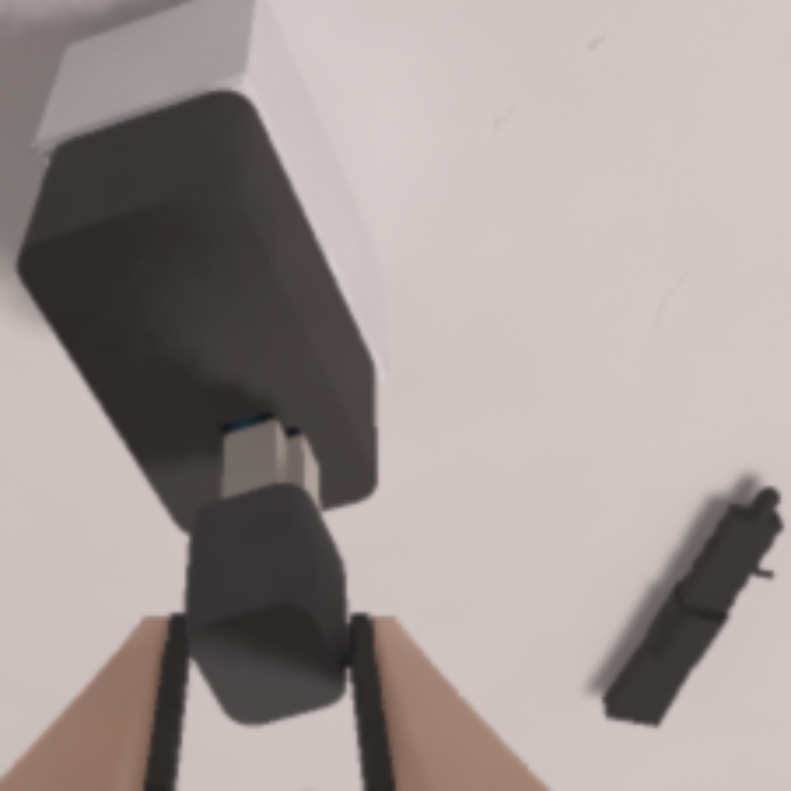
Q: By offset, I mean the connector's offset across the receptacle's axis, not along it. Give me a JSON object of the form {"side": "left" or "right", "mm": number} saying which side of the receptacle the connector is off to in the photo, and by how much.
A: {"side": "right", "mm": 0.7}
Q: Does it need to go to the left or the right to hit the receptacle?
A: left
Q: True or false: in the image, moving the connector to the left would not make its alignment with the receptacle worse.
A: True
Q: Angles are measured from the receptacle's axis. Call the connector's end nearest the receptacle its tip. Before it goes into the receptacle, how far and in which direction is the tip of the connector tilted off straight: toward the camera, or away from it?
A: 7° away from the camera
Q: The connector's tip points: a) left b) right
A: a
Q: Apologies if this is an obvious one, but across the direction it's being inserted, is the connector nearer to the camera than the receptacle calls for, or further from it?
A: nearer
